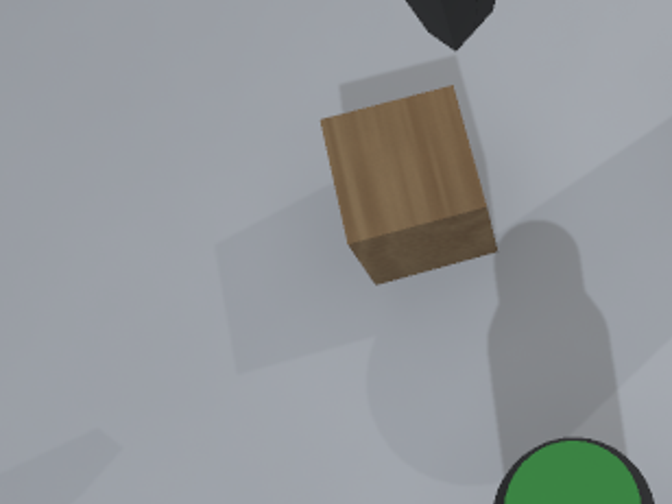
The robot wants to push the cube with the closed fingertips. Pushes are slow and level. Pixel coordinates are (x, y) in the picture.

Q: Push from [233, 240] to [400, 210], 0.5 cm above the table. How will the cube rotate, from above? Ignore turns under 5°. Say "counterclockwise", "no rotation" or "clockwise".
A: no rotation
